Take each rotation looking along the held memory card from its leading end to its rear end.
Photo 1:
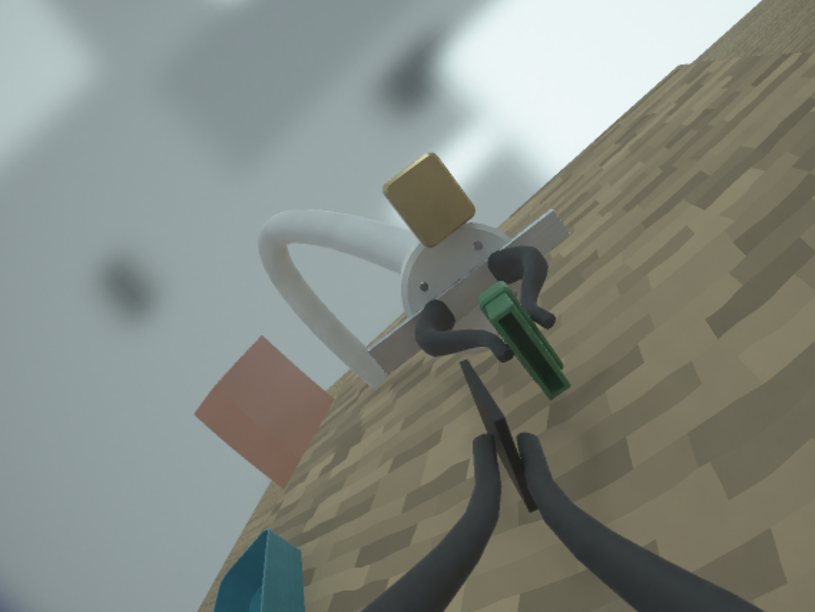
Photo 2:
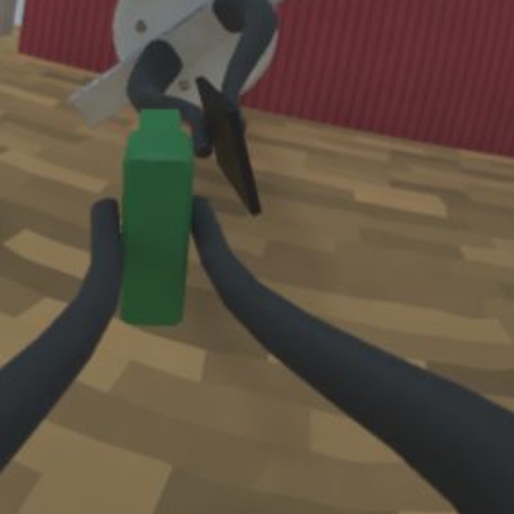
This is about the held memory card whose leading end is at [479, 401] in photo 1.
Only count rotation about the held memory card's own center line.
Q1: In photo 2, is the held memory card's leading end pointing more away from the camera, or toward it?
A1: toward

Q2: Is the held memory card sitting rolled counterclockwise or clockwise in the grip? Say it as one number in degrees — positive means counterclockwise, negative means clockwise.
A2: -20

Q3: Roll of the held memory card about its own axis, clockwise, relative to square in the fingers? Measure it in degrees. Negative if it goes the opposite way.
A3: 20
